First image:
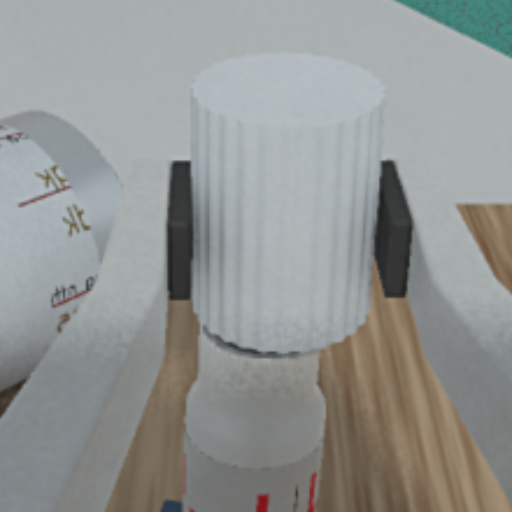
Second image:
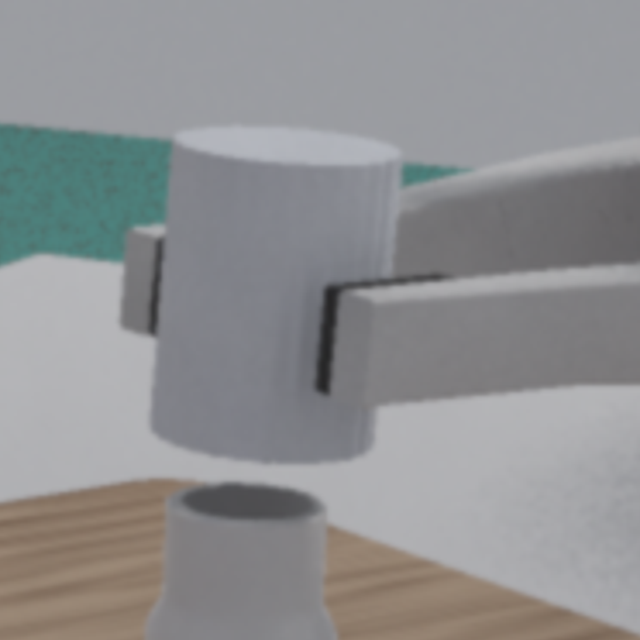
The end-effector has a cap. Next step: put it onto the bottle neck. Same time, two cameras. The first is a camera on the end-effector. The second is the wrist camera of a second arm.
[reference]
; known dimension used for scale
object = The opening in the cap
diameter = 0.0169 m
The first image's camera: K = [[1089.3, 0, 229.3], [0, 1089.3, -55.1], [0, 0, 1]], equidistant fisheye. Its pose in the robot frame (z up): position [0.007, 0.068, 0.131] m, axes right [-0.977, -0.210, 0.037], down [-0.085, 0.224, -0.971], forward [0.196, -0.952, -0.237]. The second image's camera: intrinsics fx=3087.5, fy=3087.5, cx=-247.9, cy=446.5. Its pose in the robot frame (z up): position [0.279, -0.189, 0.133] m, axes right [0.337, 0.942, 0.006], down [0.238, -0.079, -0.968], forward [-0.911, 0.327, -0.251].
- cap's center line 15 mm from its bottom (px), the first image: [284, 193]
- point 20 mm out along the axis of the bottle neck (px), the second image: [256, 299]

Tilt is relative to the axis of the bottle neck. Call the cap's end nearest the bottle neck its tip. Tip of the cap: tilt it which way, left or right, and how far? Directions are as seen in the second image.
2° to the right
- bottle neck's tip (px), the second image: [246, 502]
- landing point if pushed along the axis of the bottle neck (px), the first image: [278, 340]

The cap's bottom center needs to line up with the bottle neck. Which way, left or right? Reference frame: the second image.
left

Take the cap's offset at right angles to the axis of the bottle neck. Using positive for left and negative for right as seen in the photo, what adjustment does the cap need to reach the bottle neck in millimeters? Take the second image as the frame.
+1.0 mm
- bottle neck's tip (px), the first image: [261, 325]
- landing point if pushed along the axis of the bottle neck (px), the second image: [258, 493]
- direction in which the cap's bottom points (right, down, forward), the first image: [-0.01, 0.96, 0.26]

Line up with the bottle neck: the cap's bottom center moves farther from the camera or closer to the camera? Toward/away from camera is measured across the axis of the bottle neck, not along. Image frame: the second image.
closer
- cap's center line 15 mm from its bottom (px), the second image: [274, 284]
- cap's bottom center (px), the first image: [281, 301]
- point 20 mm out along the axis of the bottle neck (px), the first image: [269, 186]
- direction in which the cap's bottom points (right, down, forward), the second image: [-0.05, 0.96, 0.26]
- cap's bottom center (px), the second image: [260, 435]

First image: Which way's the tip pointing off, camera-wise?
Away from the camera.

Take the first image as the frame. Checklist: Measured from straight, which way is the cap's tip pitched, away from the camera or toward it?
The tip is pitched 2° away from the camera.
